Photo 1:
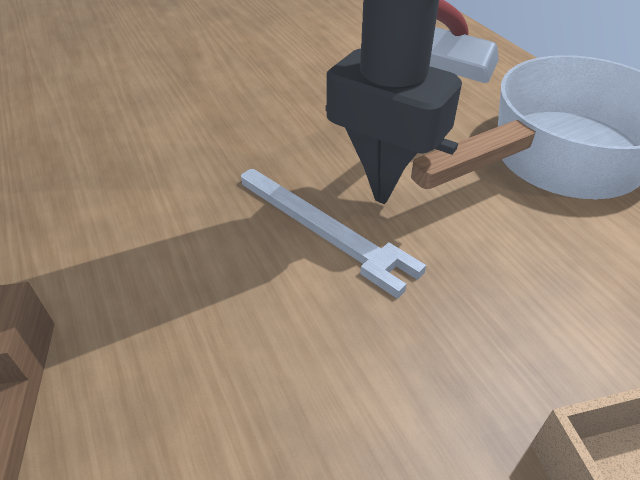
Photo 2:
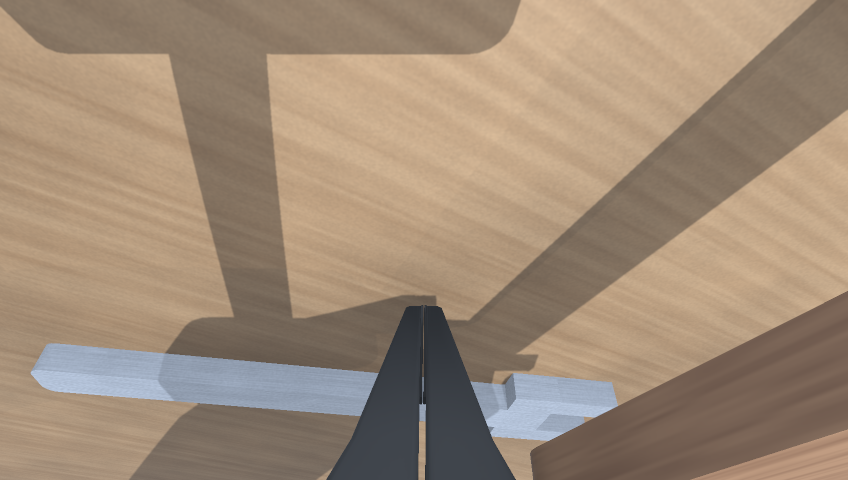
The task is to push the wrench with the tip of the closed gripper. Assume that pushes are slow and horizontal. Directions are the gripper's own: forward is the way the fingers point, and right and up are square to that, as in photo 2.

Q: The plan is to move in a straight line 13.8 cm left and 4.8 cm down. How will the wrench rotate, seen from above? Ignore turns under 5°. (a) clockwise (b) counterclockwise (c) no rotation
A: b

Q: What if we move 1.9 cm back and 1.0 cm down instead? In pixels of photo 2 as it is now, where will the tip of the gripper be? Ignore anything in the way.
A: [422, 398]

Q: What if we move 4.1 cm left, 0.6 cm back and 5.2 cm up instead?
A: [188, 169]

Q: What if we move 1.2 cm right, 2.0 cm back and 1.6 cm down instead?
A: [468, 409]
